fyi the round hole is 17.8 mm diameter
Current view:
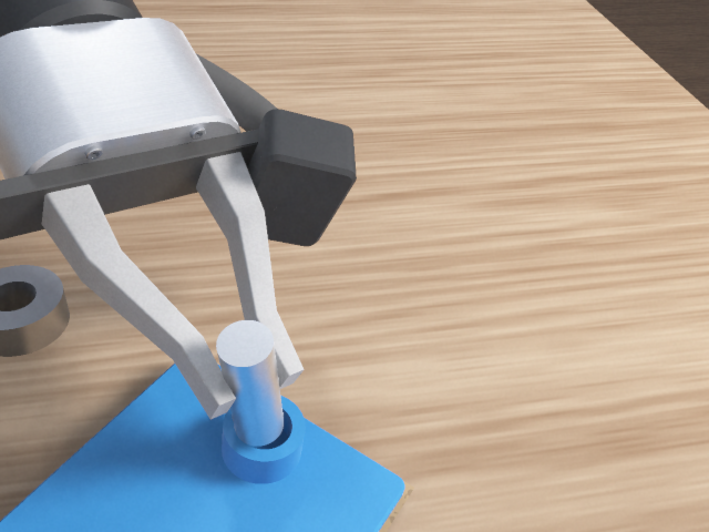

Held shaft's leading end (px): (259, 423)
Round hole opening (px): (264, 425)
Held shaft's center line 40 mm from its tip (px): (246, 351)
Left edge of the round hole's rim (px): (236, 422)
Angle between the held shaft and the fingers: 73°
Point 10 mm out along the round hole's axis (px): (266, 406)
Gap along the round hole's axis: 3 mm
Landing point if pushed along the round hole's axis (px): (258, 429)
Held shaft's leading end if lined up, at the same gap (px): (265, 420)
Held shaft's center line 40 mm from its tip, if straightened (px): (268, 340)
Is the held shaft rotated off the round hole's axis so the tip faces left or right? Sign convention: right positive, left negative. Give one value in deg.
8
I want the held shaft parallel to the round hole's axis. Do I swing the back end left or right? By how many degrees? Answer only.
Right, 8°
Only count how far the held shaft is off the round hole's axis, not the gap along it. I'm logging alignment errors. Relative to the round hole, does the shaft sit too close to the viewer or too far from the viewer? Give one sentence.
It sits too close to the viewer.
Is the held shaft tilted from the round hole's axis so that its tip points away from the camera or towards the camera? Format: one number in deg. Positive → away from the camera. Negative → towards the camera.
6
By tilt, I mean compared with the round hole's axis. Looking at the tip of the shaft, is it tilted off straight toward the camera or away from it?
Away
